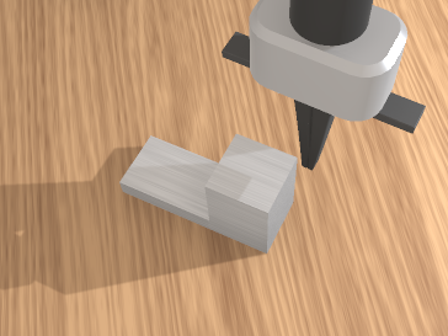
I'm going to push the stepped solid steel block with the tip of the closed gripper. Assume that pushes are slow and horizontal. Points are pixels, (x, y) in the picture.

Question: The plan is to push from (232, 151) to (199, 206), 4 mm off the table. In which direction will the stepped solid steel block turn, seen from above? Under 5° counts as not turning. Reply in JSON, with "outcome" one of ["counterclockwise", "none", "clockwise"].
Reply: {"outcome": "counterclockwise"}
